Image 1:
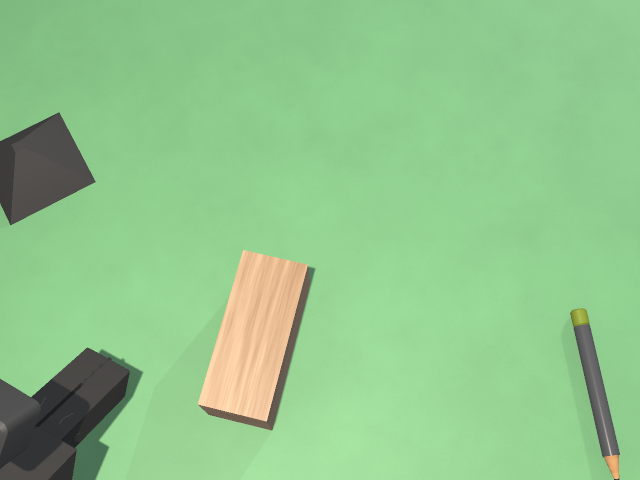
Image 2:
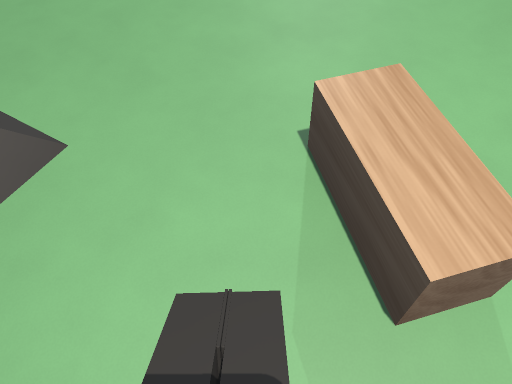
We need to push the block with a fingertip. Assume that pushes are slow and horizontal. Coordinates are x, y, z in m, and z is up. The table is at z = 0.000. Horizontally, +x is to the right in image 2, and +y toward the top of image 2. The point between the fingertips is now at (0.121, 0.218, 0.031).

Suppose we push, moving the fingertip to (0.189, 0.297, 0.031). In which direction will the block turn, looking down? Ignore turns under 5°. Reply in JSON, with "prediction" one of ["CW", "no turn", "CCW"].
{"prediction": "CW"}

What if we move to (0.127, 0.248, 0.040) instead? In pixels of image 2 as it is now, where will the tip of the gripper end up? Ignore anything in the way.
(252, 210)

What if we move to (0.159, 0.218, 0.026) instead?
(367, 324)

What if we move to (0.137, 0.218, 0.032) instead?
(288, 318)

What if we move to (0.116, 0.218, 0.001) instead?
(222, 350)

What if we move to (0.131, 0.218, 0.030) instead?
(266, 321)

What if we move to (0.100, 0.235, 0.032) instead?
(160, 264)

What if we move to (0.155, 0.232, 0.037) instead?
(350, 261)
